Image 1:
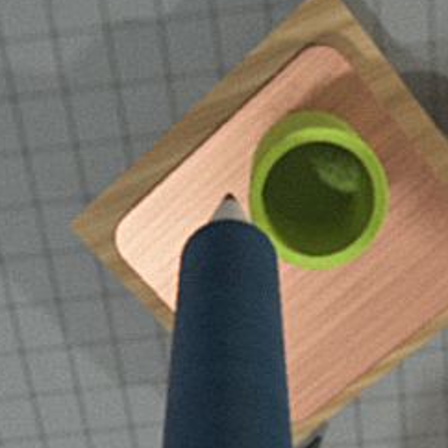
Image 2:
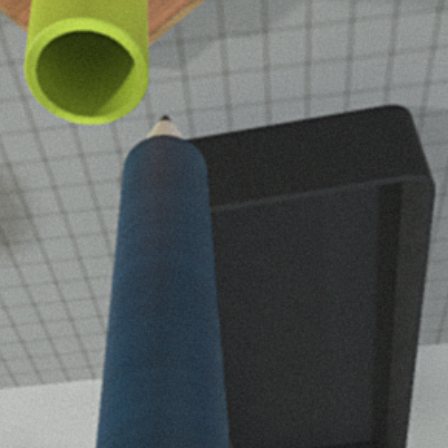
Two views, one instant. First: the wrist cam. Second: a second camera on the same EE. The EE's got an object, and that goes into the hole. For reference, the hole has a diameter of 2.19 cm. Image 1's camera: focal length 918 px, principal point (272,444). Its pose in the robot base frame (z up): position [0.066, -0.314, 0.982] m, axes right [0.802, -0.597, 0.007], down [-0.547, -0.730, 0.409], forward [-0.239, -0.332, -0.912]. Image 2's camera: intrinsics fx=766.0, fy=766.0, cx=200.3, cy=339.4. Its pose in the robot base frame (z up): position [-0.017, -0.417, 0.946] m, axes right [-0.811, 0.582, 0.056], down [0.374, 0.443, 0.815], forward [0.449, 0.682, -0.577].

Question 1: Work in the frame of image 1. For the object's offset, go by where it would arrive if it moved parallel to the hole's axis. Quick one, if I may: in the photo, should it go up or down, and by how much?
Down, 2.6 mm
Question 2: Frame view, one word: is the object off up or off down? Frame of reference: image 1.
up
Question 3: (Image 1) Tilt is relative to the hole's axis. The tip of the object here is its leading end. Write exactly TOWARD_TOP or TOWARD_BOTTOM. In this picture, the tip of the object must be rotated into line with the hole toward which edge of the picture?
TOWARD_BOTTOM
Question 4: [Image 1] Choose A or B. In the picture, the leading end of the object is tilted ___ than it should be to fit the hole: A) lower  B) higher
B
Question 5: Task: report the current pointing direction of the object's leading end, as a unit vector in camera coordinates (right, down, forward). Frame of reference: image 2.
[-0.03, -0.63, 0.77]
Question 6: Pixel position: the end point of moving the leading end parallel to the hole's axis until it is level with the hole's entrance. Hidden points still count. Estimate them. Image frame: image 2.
(163,84)
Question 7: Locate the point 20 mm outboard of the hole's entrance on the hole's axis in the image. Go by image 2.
(84,136)
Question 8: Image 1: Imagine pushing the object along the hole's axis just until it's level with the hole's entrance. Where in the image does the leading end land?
(231,186)
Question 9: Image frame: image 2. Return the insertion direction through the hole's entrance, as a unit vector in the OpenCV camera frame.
[-0.06, -0.81, 0.58]
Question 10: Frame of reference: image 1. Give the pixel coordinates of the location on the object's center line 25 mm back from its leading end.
(229,264)
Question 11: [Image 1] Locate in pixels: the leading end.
(229,196)
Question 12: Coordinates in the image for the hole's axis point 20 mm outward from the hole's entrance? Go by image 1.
(324,219)
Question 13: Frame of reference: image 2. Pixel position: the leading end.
(165,118)
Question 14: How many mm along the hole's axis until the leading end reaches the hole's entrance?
11.6 mm
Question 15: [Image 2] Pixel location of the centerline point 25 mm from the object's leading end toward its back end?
(164,173)
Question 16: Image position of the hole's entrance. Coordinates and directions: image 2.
(87,75)
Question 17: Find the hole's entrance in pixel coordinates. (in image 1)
(318,200)
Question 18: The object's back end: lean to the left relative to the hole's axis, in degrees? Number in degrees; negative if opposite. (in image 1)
-1
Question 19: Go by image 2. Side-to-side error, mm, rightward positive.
16.6 mm
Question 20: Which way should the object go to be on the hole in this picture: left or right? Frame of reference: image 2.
left
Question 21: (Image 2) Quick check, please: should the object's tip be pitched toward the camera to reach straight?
Yes
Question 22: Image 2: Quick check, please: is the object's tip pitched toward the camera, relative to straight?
No
